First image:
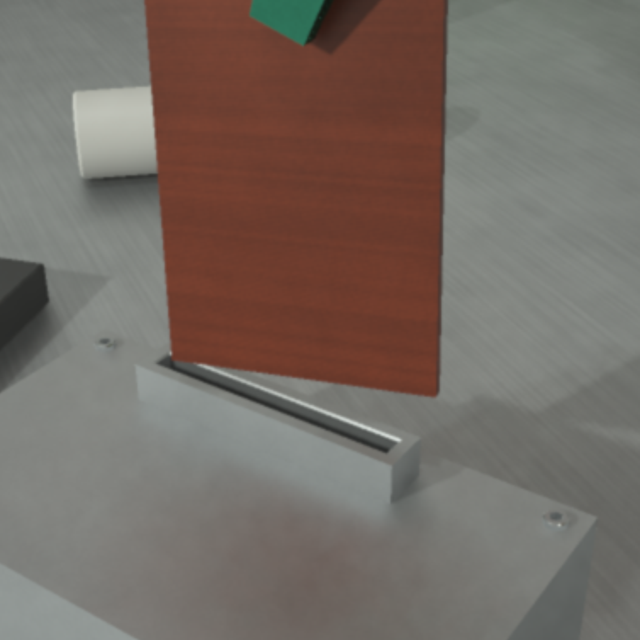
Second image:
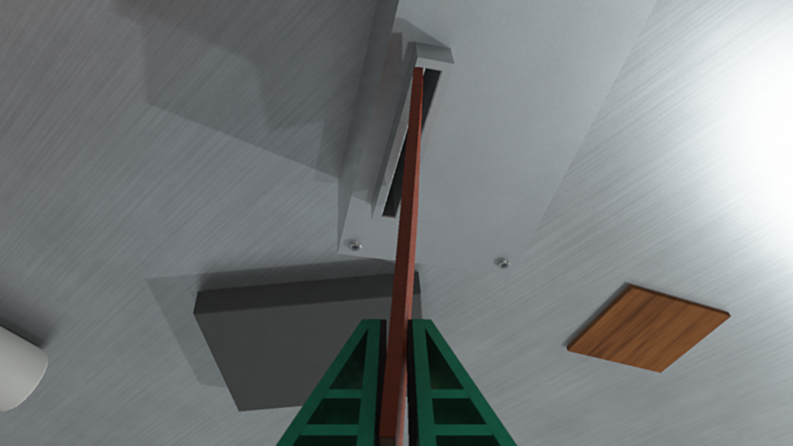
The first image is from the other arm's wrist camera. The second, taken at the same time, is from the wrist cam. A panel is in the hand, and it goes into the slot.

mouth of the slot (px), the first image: [270, 399]
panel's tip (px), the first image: [300, 376]
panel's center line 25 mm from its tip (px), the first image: [296, 247]
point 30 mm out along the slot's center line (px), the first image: [265, 259]
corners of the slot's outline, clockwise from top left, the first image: [155, 362], [169, 352], [398, 440], [386, 452]
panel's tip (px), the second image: [416, 146]
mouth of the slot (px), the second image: [408, 150]
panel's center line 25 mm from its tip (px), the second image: [411, 210]
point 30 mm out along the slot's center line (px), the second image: [417, 218]
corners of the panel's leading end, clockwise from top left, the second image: [413, 66], [423, 66], [418, 211], [410, 211]
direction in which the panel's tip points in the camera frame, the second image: [0.07, -0.73, 0.68]
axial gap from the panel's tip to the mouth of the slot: 7.6 mm
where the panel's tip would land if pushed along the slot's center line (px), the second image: [413, 131]
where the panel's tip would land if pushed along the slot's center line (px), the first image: [300, 410]
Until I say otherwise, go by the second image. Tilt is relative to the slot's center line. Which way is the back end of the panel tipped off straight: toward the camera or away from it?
The back end is tipped away from the camera.
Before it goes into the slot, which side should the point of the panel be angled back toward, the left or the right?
It should be angled back toward the left.
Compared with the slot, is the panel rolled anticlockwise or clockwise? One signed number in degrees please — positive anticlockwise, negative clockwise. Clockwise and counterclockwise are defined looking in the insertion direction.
13.3
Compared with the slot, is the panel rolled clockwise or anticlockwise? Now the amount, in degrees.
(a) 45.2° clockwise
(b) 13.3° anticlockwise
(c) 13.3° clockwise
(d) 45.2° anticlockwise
b
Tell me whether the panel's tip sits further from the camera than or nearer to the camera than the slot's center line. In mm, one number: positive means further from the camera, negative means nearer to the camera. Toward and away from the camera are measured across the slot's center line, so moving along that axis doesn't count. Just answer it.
-6.6
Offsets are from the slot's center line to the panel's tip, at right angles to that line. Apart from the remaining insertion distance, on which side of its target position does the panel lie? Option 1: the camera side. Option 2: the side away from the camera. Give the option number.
1
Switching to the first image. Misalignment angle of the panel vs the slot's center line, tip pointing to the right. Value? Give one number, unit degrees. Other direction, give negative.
0.5
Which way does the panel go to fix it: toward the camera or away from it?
Away from the camera, 4.0 mm.
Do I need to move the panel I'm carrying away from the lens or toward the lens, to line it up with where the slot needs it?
I need to move it away from the lens.
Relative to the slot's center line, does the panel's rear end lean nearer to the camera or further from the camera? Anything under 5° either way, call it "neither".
further
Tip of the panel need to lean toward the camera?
No
